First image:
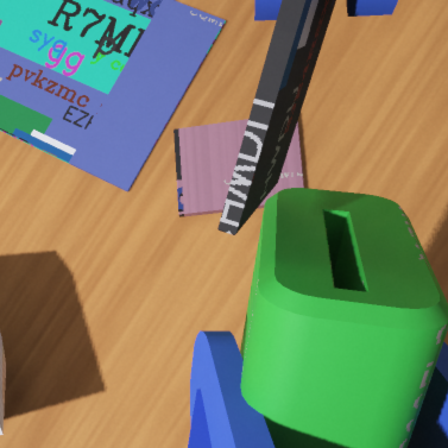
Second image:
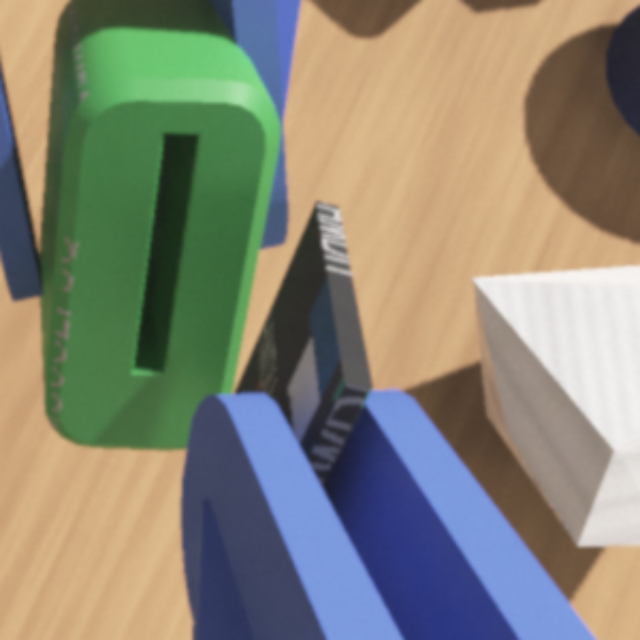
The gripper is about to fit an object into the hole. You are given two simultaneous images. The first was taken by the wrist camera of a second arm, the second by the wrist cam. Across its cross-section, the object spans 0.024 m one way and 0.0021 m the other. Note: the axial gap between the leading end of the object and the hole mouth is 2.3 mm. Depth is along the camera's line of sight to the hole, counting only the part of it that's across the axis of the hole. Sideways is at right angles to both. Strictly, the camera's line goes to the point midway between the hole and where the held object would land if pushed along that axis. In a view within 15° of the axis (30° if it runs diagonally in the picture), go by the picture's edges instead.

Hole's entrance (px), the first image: [342, 244]
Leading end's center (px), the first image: [250, 204]
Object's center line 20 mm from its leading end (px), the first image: [303, 30]
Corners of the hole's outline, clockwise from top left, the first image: [323, 209], [348, 212], [366, 291], [335, 287]
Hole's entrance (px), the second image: [164, 261]
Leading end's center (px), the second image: [278, 316]
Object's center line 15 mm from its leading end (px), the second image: [284, 397]
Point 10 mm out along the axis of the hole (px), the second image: [175, 310]
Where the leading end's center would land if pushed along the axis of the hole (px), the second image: [274, 304]
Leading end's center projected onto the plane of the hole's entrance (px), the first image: [248, 222]
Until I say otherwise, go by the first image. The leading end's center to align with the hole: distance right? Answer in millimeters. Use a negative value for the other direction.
11.5
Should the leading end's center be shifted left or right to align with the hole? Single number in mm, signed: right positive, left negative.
11.5
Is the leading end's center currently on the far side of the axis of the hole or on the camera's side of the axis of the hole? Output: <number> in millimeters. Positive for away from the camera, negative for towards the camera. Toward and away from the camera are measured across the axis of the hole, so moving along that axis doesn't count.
3.5
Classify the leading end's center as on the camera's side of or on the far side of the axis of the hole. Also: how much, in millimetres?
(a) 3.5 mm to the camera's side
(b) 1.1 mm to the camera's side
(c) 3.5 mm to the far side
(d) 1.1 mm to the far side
c
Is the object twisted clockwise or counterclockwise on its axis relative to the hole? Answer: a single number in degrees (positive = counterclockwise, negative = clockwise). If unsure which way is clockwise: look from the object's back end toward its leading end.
-11
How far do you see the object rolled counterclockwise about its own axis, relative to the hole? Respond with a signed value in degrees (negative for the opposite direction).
-11
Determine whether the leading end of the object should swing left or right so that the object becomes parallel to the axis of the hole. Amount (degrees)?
Right, 8°
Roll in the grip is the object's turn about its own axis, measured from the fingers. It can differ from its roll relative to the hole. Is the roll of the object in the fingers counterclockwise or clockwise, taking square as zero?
Clockwise
